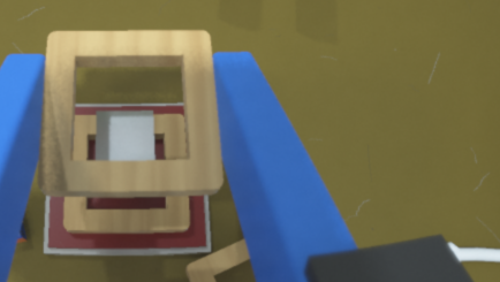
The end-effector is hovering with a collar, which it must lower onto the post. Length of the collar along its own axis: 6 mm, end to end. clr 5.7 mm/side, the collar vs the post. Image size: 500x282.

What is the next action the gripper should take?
It's lined up and straight, so slide it straight on.

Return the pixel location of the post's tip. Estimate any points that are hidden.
(124, 137)

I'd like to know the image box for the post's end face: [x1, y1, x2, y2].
[95, 110, 154, 165]

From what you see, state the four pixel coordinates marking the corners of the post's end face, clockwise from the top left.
(96, 111), (153, 110), (154, 165), (95, 165)

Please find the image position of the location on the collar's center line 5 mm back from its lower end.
(129, 107)

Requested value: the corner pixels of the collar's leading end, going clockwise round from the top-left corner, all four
(51, 43), (206, 42), (219, 194), (41, 196)

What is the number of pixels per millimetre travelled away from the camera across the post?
3.2

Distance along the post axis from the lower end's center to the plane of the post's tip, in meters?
0.017 m

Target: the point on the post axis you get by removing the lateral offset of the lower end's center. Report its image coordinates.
(124, 115)

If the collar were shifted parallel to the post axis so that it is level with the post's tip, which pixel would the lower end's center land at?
(129, 137)

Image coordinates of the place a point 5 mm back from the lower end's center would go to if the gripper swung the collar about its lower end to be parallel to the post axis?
(129, 107)
